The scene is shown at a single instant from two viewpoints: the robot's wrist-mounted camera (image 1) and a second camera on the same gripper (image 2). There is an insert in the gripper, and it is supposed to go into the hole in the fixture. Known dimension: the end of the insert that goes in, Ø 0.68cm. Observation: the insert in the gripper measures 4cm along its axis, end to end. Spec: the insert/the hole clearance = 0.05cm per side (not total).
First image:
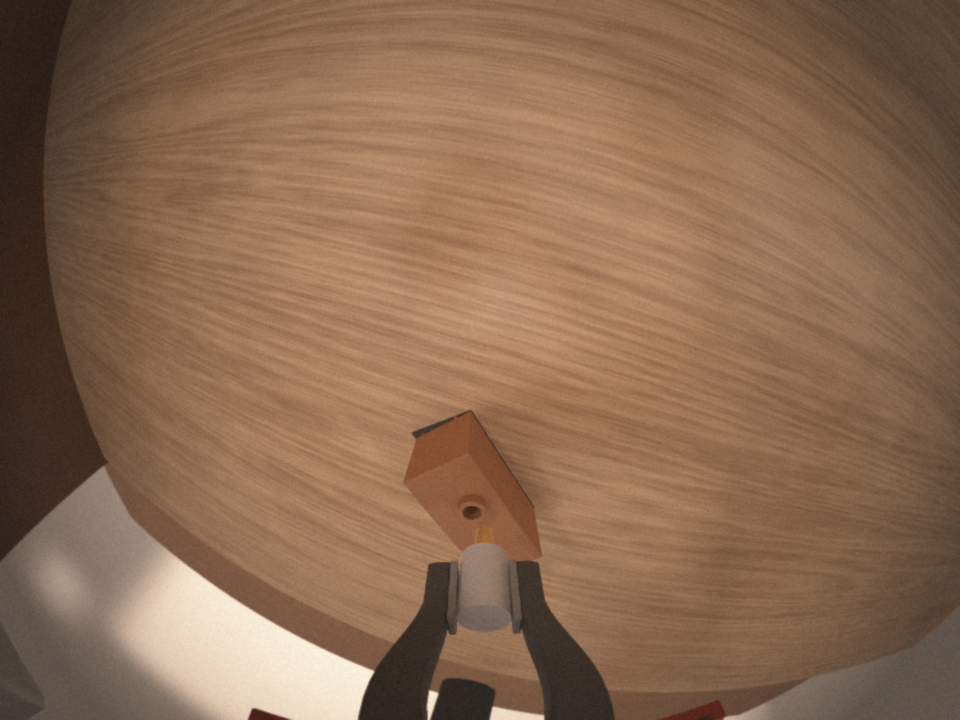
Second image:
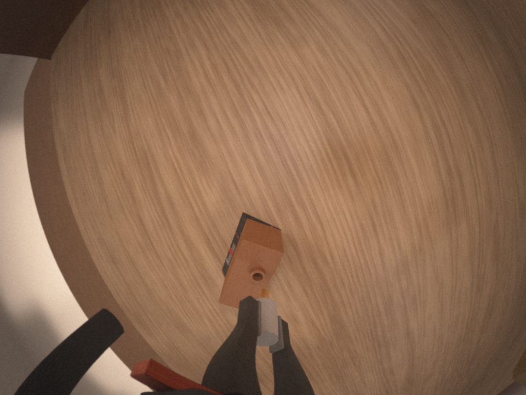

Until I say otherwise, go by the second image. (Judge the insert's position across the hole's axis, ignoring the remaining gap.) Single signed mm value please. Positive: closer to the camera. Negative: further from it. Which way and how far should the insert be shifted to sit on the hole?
2
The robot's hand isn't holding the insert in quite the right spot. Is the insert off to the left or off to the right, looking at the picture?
It's off to the right.
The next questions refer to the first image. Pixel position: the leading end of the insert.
(484, 531)
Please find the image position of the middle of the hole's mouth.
(472, 513)
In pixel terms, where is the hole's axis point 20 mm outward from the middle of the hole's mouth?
(470, 547)
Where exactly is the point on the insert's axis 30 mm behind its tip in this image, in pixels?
(484, 594)
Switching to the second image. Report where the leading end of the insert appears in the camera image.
(264, 291)
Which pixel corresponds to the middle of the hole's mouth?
(257, 277)
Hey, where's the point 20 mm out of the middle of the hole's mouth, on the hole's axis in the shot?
(256, 295)
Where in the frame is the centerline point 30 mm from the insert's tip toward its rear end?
(263, 325)
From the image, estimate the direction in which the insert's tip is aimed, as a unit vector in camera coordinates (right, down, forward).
[0.02, -0.30, 0.95]
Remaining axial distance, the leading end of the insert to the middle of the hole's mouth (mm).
14 mm
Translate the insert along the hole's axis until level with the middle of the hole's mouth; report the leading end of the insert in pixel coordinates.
(264, 279)
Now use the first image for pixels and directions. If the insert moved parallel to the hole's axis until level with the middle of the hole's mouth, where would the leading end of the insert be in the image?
(484, 508)
